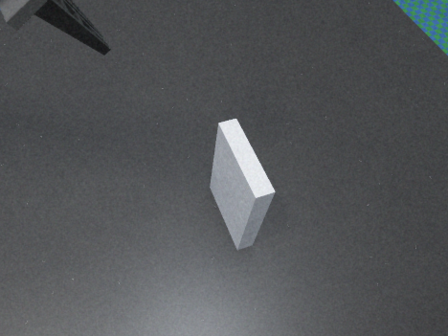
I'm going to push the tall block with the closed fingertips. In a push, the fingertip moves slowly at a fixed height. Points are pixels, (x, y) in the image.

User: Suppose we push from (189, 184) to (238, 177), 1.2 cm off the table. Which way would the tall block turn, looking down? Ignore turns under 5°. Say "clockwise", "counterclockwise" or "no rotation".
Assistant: clockwise
